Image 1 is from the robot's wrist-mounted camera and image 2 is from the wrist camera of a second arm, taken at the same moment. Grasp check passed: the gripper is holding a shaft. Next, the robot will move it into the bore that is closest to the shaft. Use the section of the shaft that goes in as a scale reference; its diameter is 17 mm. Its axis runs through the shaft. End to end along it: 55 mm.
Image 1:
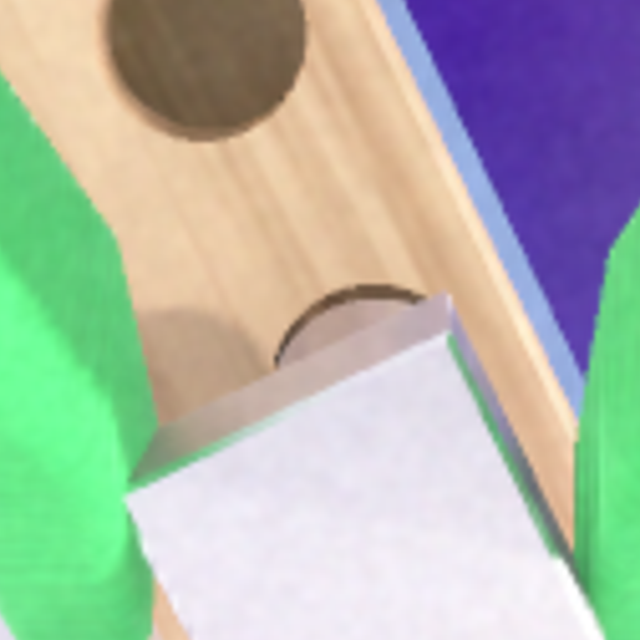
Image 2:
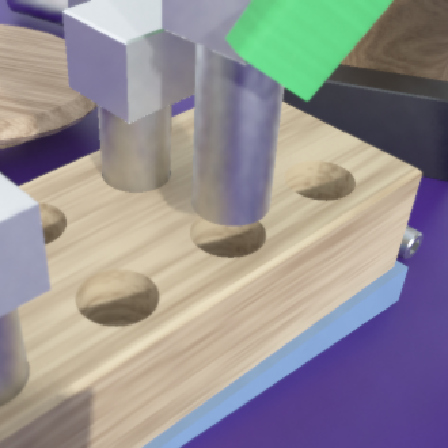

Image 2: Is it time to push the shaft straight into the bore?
Yes. It's lined up and straight, so guide it straight in.
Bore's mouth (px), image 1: (374, 386)
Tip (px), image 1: (376, 404)
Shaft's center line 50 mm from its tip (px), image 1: (364, 556)
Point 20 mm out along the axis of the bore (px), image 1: (380, 432)
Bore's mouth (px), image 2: (228, 233)
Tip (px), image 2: (230, 203)
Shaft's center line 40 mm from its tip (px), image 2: (244, 15)
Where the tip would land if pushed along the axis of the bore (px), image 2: (228, 233)
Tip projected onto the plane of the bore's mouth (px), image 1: (374, 386)
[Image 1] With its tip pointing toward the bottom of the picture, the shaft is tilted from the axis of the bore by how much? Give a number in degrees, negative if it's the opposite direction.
0
